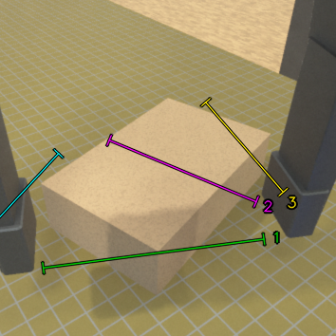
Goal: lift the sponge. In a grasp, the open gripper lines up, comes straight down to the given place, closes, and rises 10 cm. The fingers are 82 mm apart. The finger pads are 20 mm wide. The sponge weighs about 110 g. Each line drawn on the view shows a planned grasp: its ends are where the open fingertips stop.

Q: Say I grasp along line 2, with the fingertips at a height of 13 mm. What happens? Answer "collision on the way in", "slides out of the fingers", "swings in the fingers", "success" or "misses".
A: success
